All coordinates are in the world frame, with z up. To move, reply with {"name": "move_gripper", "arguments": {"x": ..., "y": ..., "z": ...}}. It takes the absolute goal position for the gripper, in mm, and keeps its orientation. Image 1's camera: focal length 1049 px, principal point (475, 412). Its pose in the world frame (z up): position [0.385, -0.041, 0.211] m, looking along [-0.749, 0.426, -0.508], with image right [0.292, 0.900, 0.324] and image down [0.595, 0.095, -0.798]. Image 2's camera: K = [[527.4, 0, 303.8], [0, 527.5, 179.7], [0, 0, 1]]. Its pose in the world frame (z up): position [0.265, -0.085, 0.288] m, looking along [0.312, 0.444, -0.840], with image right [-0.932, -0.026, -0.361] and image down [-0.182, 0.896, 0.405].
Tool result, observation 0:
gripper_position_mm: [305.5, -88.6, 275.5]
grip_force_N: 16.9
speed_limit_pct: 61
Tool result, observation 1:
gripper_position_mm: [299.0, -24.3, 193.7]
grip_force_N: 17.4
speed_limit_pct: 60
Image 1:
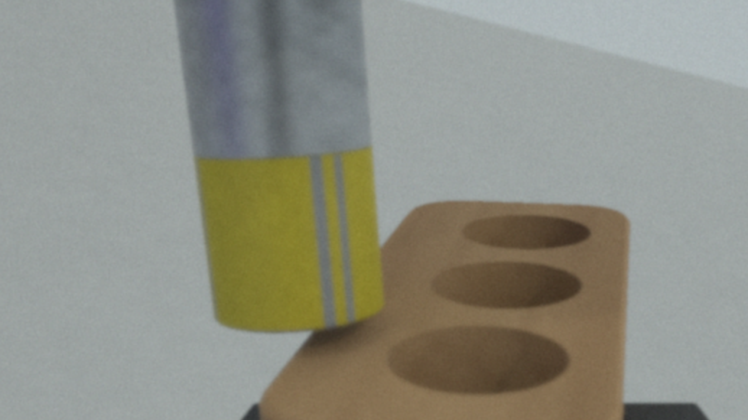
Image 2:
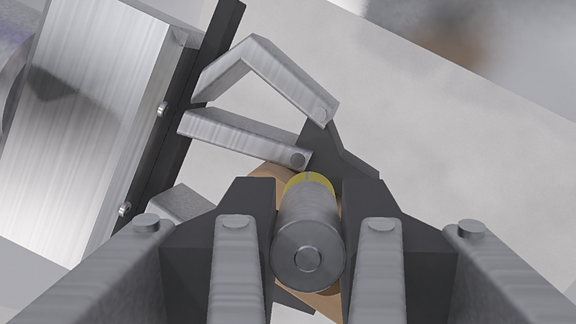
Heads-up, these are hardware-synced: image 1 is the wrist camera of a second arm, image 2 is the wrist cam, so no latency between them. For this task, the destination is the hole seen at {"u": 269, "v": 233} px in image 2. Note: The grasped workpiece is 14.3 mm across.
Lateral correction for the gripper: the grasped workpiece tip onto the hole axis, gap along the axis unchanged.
{"name": "move_gripper", "arguments": {"x": 308.8, "y": -12.7, "z": 199.3}}
